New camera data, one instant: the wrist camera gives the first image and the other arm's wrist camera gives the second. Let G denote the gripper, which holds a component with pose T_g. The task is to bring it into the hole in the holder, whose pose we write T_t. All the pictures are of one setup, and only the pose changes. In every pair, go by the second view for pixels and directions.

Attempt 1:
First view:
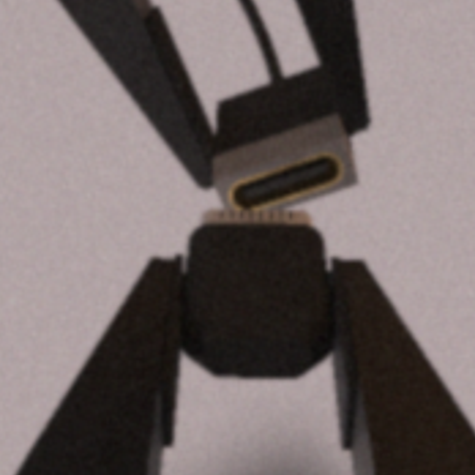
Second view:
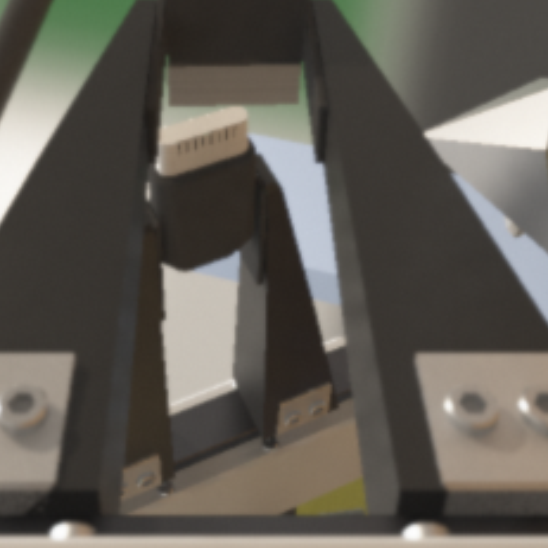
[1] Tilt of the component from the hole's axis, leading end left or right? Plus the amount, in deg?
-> 0°
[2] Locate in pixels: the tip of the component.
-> [202, 124]
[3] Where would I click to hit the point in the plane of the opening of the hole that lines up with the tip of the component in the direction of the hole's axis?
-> [201, 87]
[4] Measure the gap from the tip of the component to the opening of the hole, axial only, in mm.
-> 11.3 mm

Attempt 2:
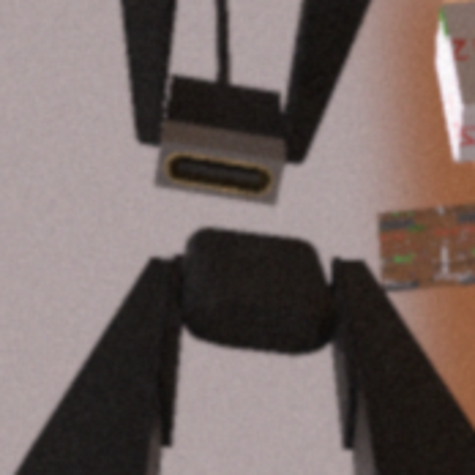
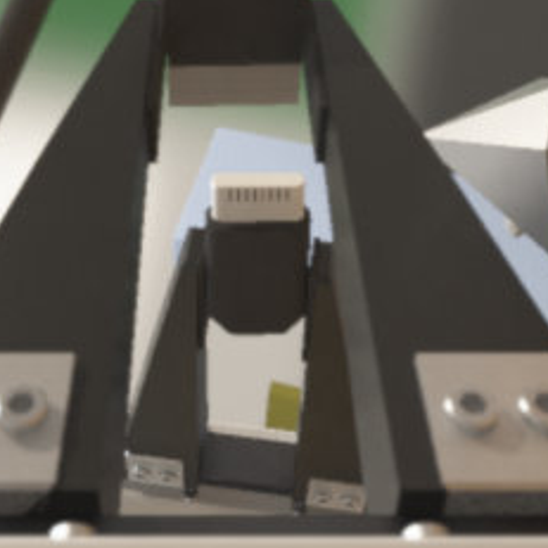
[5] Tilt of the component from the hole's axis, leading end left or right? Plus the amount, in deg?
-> left, 1°
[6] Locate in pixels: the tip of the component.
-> [258, 179]
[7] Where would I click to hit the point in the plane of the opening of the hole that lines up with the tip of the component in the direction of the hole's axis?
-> [262, 87]
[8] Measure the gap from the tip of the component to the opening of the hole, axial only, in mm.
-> 29.4 mm

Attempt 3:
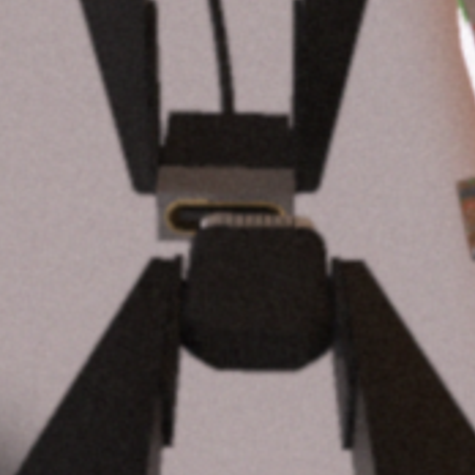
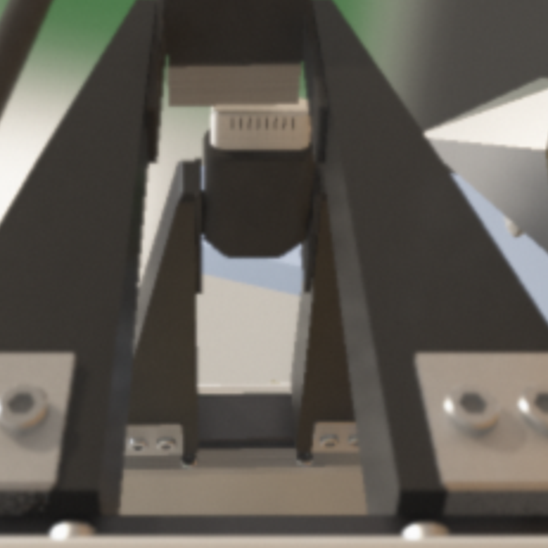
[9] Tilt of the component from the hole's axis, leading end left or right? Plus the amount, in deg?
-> right, 1°
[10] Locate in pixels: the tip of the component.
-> [262, 106]
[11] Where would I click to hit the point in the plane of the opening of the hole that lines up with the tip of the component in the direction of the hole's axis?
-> [263, 89]
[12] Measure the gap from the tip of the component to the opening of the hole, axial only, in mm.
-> 5.0 mm

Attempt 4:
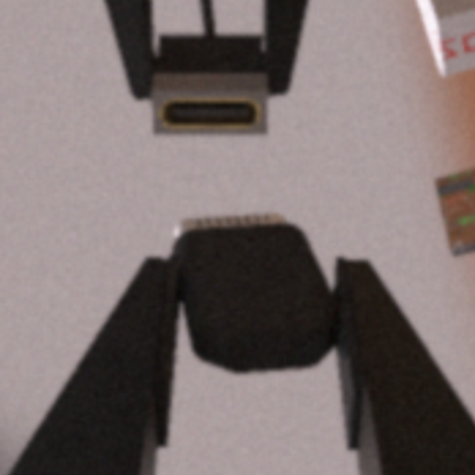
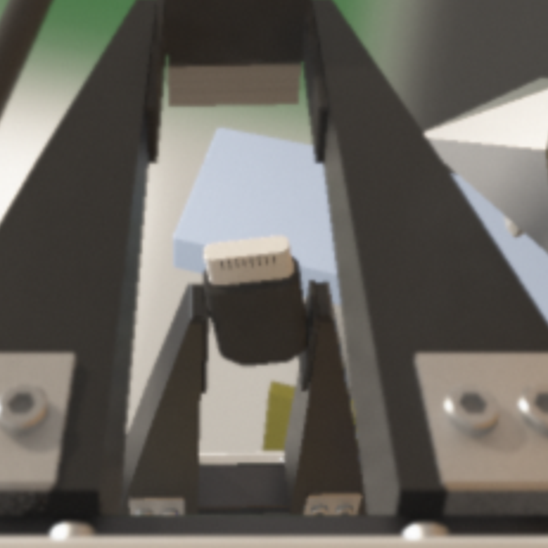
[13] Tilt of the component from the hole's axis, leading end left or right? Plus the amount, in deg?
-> left, 8°
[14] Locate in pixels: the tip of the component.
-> [246, 247]
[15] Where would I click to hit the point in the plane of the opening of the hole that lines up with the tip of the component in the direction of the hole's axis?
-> [252, 86]
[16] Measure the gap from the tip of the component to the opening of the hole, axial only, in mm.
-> 55.5 mm

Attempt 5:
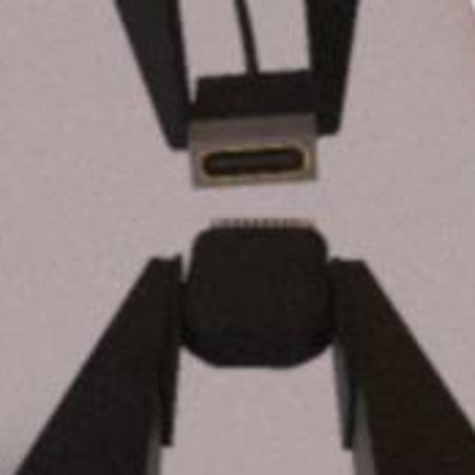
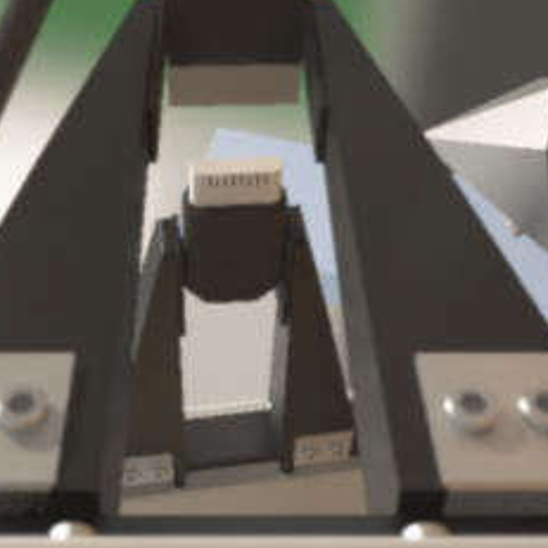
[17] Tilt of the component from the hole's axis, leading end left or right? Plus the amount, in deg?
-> right, 1°
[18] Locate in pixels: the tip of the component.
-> [236, 165]
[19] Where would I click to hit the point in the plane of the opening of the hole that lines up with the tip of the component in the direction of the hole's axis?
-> [238, 80]
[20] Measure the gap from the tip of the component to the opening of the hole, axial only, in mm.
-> 27.0 mm
